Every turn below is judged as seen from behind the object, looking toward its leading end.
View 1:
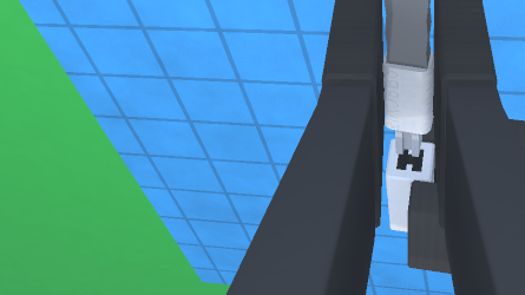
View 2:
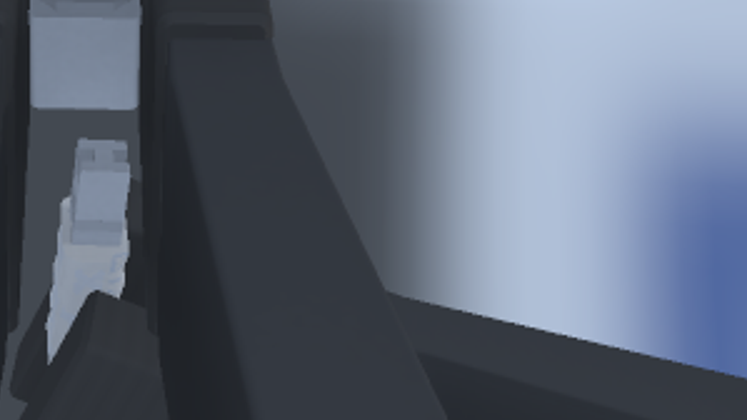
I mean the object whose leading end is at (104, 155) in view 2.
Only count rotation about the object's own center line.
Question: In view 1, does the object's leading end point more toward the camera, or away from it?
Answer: away
